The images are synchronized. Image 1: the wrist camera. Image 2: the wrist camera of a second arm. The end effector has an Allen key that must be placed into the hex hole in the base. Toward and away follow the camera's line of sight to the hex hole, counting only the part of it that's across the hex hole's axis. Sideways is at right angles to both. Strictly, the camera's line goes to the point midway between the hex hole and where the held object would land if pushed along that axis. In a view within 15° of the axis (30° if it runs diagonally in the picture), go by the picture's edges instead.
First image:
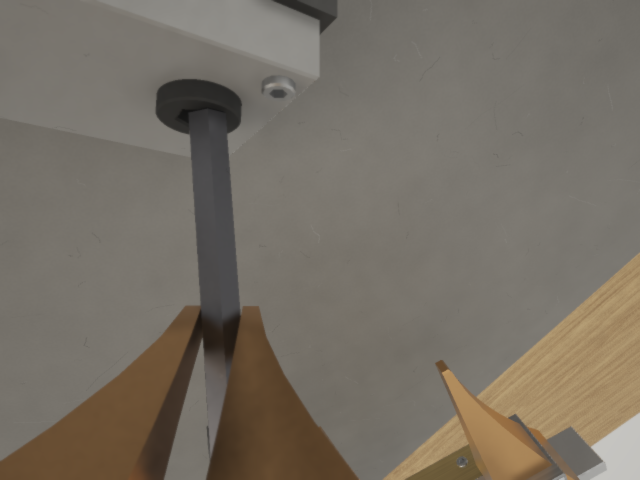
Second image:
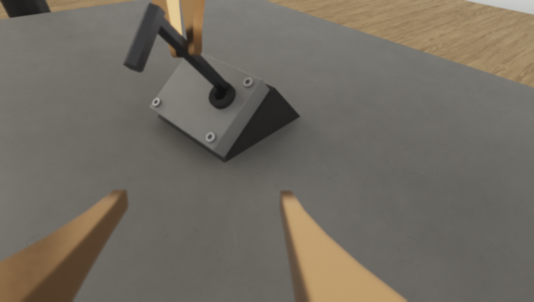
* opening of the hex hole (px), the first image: (198, 119)
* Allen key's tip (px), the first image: (206, 114)
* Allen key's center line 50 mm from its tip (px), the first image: (225, 386)
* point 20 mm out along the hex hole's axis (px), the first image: (193, 218)
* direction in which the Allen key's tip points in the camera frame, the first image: [-0.10, -0.99, 0.13]
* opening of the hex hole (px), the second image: (220, 93)
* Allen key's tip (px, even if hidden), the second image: (223, 87)
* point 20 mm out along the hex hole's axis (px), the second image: (199, 74)
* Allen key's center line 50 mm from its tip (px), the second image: (172, 36)
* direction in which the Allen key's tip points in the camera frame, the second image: [0.32, 0.27, 0.91]
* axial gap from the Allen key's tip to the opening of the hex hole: 1 mm
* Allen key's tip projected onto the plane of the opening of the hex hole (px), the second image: (224, 88)
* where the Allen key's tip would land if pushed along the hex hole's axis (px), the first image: (207, 111)

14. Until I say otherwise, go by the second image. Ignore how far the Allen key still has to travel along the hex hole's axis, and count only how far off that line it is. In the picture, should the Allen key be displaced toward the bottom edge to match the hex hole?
Yes

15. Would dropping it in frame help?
Yes

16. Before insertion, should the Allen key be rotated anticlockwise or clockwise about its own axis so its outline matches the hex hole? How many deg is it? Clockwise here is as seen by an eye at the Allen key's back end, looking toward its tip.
clockwise, 18°

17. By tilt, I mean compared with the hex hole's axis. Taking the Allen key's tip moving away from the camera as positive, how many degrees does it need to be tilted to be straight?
-8°

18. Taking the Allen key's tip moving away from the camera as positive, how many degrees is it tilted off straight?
8°
